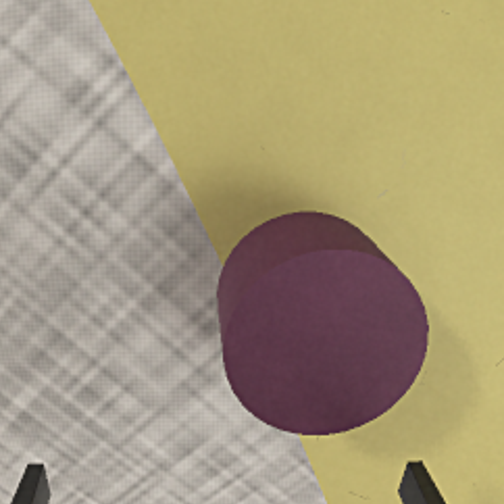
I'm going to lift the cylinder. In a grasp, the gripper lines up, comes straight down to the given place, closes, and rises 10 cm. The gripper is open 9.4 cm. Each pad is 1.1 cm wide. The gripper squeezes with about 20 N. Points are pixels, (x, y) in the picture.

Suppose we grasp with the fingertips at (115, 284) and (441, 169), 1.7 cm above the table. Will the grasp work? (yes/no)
no
